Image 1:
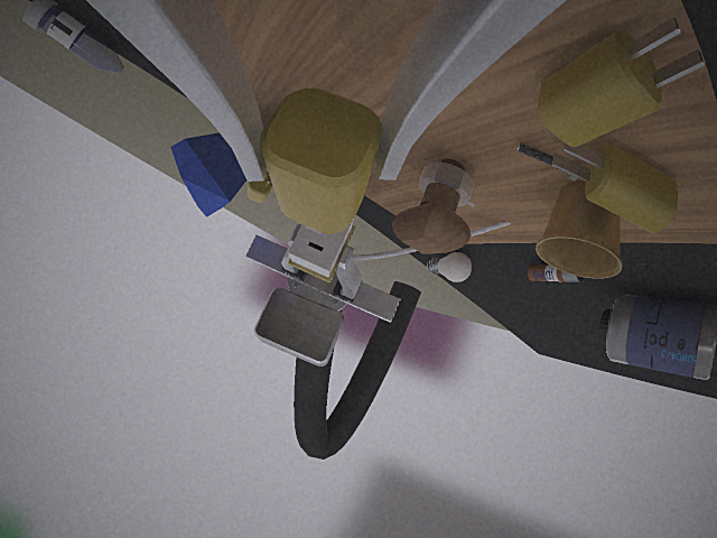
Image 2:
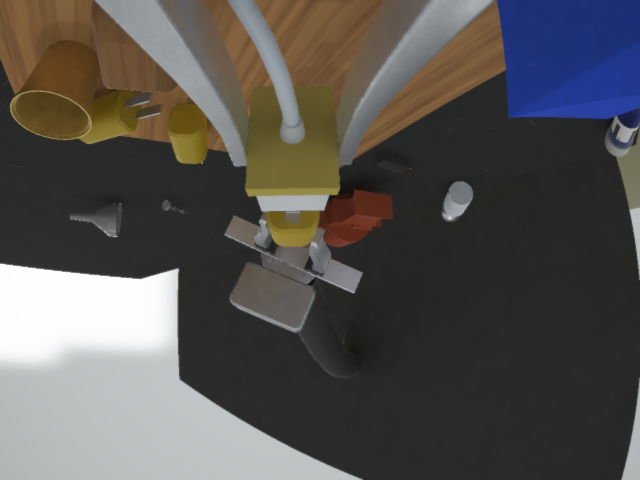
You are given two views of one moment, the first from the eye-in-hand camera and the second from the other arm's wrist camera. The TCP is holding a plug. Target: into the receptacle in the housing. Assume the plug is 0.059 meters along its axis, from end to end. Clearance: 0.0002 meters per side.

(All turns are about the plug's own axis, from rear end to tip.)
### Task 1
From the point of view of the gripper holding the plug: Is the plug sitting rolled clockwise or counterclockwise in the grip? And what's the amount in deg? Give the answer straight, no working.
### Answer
26° clockwise
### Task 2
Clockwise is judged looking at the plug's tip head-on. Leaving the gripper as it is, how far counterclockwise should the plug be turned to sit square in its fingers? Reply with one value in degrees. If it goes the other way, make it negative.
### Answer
-26
